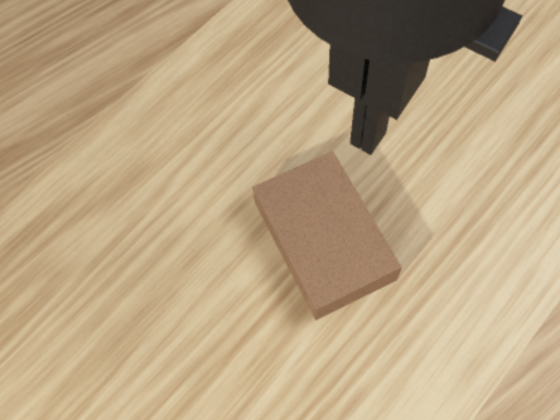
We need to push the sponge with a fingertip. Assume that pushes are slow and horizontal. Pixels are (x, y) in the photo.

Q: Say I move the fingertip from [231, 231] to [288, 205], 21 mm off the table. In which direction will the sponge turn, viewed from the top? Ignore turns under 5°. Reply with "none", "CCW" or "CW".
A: CW
